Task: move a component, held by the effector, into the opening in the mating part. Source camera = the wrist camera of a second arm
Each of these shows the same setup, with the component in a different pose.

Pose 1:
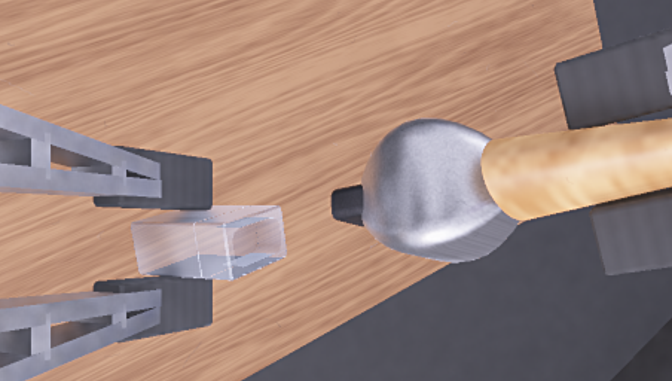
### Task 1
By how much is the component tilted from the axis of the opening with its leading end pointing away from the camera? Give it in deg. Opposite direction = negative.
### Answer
2.6
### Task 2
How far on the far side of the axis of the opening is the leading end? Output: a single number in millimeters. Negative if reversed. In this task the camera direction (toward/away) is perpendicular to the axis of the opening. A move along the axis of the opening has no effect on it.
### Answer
4
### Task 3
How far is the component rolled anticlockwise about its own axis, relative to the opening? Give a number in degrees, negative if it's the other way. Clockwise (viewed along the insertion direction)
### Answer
-21.5
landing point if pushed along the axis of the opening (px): (273, 209)
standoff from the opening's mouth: 18 mm

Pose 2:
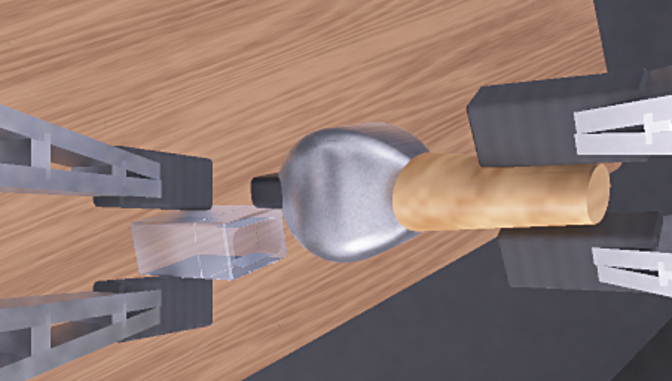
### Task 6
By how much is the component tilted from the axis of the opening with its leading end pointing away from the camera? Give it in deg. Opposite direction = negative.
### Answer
-0.4
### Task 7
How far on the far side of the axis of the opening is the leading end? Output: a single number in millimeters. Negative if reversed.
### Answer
-2
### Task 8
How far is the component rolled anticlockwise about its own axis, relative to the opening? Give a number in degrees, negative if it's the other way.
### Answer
-2.1
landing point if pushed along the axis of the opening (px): (251, 189)
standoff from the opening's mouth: 5 mm

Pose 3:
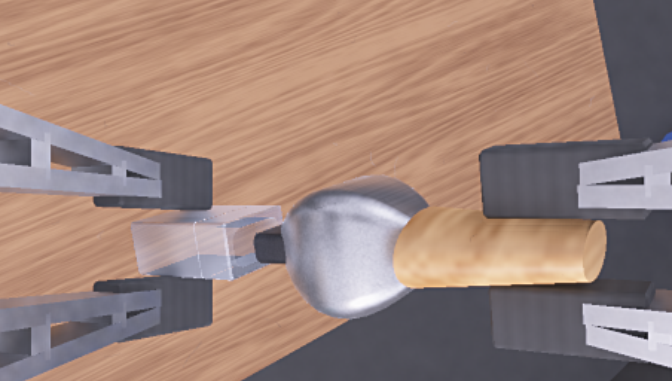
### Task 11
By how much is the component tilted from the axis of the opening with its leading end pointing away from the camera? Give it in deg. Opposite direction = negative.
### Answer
0.0
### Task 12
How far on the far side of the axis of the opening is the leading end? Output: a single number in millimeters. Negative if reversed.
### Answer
0
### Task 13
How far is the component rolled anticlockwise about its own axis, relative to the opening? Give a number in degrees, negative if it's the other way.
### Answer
0.0
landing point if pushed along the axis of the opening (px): (258, 241)
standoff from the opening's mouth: 4 mm

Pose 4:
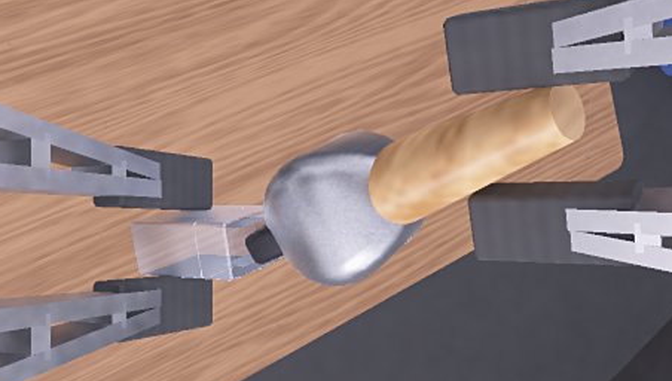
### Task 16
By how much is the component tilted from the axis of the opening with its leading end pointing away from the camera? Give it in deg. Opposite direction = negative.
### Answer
6.5
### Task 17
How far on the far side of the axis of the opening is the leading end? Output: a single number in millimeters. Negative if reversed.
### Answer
-4
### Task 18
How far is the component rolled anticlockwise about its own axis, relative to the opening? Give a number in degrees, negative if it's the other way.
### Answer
8.4
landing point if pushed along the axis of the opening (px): (245, 240)
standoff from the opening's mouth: 5 mm

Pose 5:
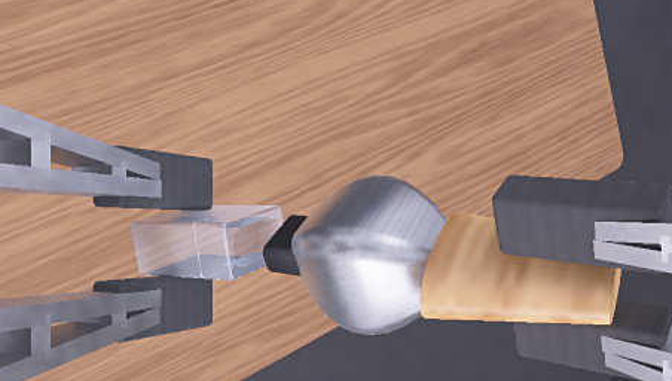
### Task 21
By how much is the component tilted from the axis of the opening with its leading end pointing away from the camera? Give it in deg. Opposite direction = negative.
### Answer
-6.0
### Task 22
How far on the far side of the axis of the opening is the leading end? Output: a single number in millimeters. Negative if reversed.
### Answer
-2
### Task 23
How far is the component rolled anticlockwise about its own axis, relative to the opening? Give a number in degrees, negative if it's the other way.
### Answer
22.3
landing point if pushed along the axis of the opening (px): (252, 241)
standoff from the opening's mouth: 7 mm

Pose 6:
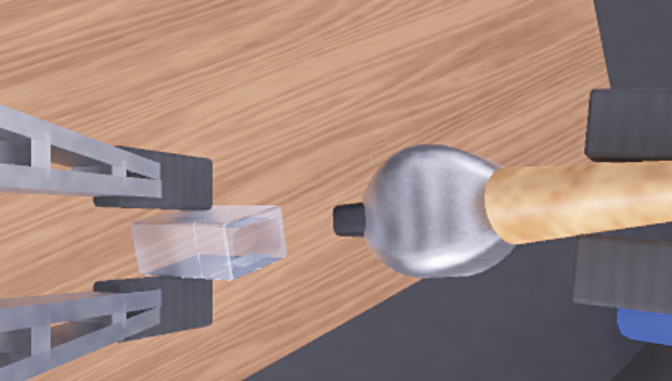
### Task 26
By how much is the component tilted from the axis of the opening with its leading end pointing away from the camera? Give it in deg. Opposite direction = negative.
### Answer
1.1
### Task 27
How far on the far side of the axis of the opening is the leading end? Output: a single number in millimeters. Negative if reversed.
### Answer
6
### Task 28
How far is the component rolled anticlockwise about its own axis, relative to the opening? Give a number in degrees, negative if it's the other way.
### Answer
-15.5
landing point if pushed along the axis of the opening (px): (279, 221)
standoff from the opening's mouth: 17 mm

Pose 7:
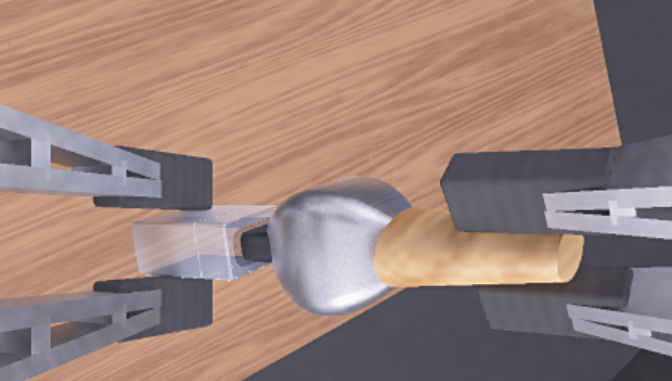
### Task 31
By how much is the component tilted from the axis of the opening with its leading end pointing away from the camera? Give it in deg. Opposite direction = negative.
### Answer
0.0
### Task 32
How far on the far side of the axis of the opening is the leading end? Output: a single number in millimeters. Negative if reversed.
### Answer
1
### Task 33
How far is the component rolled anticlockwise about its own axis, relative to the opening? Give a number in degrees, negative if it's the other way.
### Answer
0.0
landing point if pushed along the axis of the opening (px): (260, 240)
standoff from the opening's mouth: 0 mm

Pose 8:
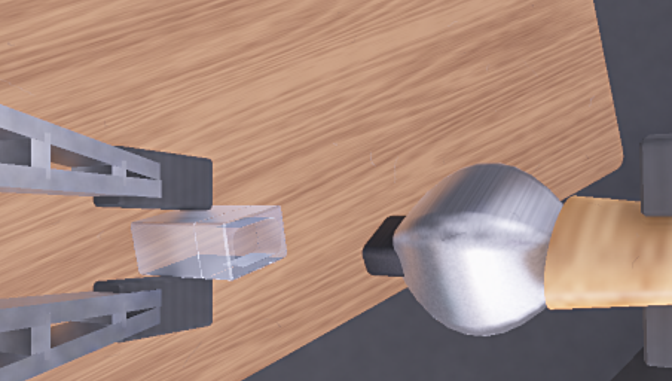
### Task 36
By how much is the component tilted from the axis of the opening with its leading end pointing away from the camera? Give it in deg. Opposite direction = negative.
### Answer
0.0
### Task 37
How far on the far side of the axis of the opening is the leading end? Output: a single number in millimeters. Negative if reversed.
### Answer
0
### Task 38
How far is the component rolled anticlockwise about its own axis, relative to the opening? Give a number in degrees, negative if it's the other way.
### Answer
19.2
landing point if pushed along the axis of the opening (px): (257, 241)
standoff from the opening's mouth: 26 mm
